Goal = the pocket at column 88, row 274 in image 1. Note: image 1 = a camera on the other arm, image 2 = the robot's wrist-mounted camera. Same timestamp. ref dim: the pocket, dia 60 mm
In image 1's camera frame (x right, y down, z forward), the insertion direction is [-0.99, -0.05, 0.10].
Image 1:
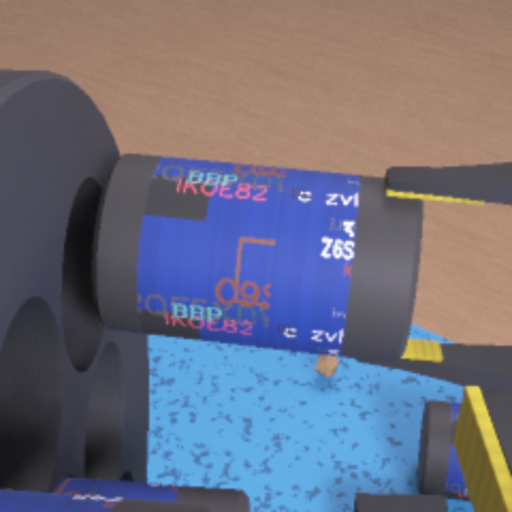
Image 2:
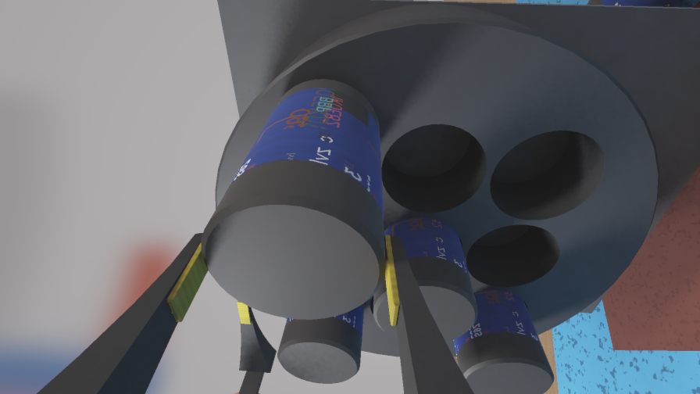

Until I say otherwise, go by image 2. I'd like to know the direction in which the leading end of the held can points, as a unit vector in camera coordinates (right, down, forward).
[0.05, -0.61, 0.79]
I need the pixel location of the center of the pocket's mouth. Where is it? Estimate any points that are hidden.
(324, 165)
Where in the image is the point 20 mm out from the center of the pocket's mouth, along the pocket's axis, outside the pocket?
(319, 183)
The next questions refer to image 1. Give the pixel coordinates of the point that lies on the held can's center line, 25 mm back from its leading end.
(189, 249)
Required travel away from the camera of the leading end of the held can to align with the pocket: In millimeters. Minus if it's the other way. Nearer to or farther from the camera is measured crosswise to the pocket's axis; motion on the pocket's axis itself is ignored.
-20.8
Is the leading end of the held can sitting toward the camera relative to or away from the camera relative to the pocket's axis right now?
Away
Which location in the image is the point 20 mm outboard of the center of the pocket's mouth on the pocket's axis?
(152, 278)
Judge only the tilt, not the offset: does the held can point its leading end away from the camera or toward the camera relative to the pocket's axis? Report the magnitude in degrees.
Away, 1°
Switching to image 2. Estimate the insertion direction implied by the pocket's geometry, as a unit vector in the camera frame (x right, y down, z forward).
[0.09, -0.57, 0.81]
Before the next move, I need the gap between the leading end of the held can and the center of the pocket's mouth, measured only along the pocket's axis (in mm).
3.2 mm
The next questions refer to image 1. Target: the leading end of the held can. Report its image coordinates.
(114, 241)
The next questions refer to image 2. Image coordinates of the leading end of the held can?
(326, 131)
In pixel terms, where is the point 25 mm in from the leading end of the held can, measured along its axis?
(320, 155)
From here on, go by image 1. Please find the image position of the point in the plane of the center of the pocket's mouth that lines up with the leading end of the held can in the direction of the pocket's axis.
(105, 240)
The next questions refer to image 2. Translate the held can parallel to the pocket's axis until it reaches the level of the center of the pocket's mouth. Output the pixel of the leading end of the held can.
(327, 129)
